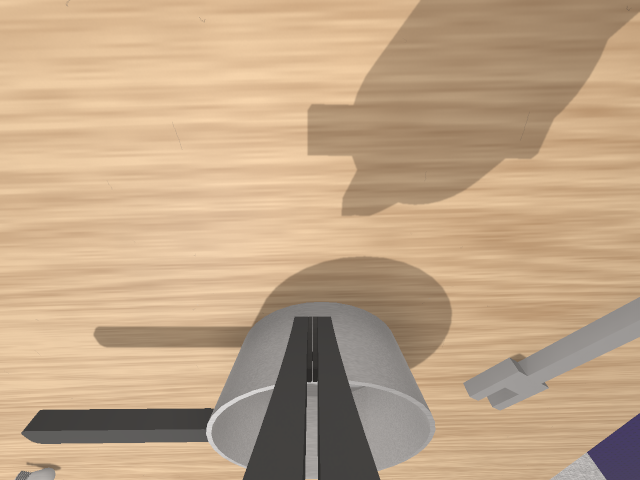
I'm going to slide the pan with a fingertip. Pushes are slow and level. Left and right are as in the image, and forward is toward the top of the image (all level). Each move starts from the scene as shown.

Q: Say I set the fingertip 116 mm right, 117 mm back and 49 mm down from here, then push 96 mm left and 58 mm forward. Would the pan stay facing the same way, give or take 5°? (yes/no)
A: no

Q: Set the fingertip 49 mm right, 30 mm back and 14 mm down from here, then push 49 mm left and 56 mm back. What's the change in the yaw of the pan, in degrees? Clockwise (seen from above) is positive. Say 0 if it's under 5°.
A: -15
